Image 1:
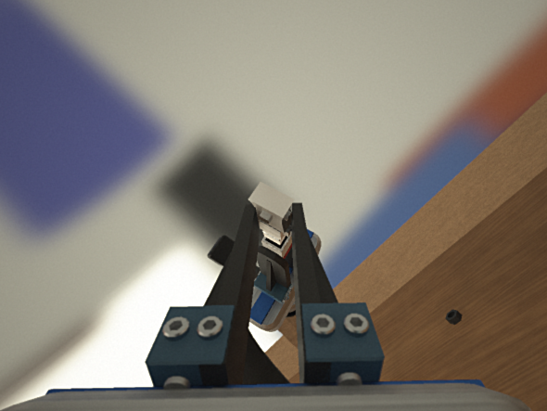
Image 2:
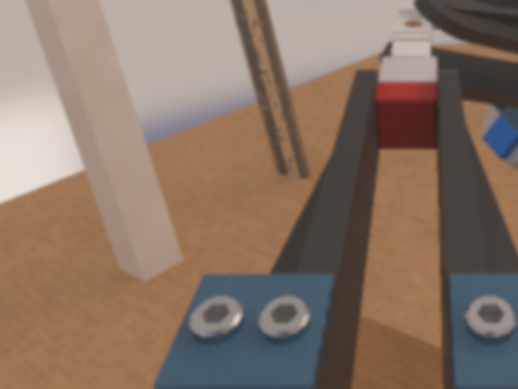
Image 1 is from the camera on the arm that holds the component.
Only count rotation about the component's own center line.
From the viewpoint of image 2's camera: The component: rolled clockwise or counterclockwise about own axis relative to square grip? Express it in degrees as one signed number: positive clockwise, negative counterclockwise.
-31

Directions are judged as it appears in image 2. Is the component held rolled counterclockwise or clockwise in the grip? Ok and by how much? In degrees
Counterclockwise, 31°

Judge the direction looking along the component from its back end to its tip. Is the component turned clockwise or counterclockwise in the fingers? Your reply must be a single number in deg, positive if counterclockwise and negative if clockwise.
-31

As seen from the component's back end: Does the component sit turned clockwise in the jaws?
Yes
